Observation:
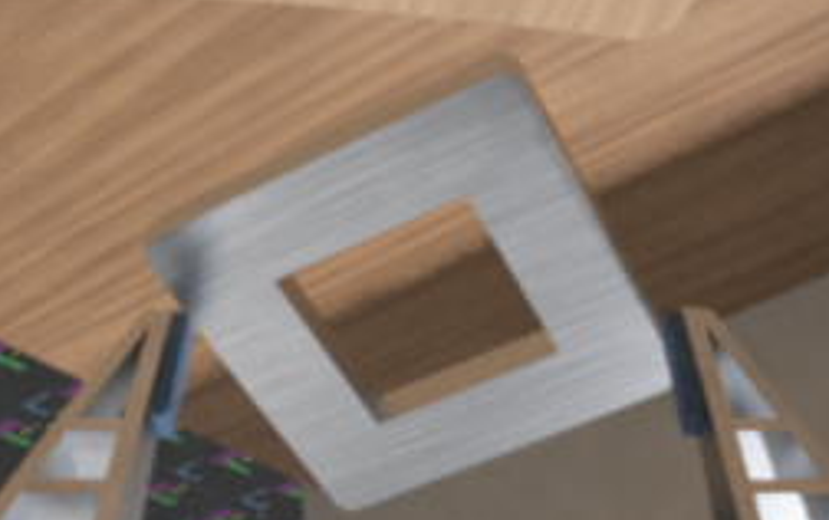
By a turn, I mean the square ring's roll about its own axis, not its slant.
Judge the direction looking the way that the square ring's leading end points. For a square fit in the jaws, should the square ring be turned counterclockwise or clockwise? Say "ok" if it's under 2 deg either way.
Clockwise
